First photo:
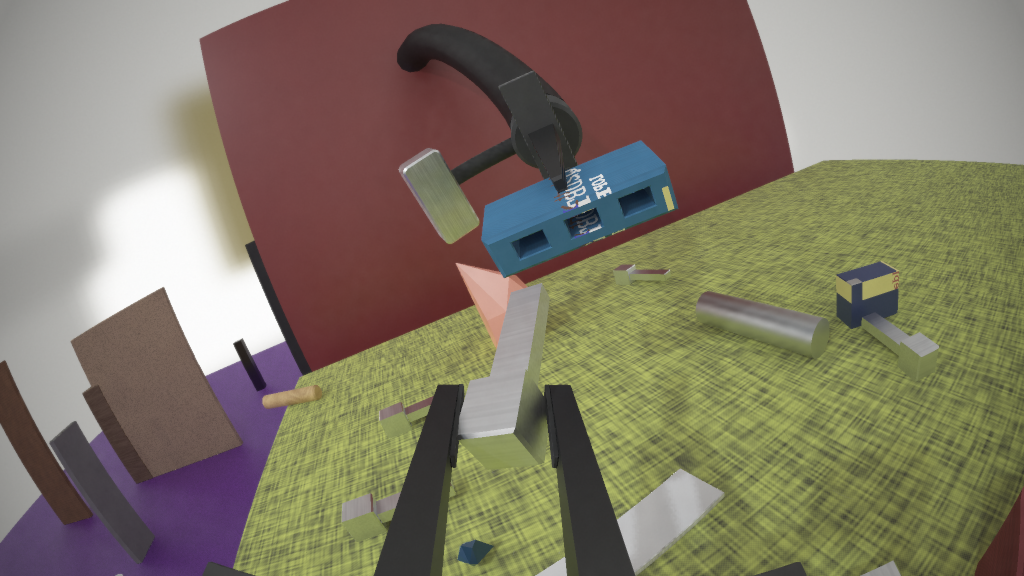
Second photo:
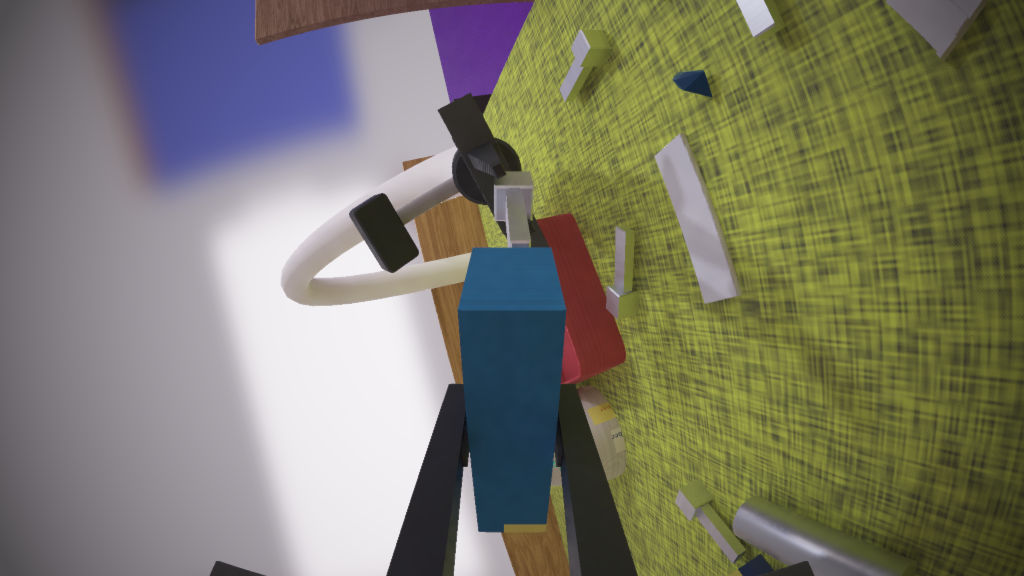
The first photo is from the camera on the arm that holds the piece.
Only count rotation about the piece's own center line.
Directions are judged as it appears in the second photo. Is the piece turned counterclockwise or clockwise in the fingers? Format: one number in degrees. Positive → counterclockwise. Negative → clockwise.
-27.2
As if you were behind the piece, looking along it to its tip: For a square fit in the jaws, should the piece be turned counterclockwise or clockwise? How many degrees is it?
Clockwise, 27.2°
